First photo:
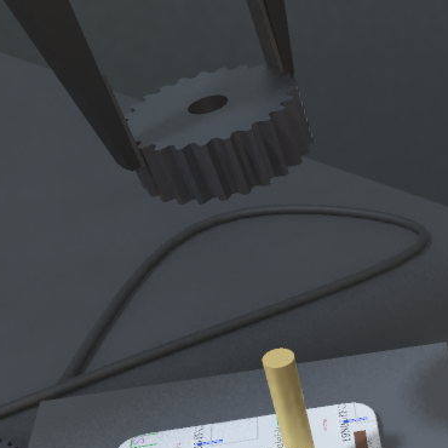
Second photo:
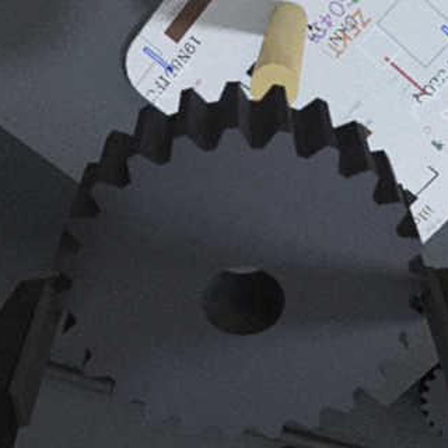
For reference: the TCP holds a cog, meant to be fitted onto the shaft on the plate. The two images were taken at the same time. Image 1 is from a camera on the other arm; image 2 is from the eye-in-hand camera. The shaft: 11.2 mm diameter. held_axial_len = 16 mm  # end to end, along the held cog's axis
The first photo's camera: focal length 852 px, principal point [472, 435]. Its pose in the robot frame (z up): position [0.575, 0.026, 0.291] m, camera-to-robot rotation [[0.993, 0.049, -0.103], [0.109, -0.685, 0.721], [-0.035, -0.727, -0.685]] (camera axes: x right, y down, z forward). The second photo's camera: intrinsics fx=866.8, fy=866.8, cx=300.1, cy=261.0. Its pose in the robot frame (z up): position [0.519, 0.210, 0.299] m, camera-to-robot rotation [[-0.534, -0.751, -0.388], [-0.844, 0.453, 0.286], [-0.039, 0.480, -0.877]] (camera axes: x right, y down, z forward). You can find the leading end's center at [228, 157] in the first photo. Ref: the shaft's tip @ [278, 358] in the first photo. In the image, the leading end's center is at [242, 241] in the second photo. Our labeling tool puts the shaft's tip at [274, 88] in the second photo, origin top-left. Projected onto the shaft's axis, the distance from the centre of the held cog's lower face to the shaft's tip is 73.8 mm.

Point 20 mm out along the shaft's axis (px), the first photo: [266, 310]
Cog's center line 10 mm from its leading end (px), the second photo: [242, 277]
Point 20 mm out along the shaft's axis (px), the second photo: [267, 117]
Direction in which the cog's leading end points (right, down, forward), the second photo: [-0.06, -0.53, 0.84]
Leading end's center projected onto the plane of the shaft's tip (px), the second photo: [274, 91]
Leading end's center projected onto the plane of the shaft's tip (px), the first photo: [276, 357]
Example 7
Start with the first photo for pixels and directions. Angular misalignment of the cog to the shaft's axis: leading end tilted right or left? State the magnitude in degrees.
7° right
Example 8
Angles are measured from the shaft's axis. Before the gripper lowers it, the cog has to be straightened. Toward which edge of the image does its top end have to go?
Right
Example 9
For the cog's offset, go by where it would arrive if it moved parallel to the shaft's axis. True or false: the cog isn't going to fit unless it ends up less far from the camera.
True
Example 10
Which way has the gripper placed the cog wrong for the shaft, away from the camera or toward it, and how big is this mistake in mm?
Away from the camera, 0.7 mm.
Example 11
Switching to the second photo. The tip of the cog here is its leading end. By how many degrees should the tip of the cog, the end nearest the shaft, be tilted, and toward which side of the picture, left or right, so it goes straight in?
6° to the right
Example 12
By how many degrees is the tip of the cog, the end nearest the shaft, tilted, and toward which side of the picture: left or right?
6° to the left
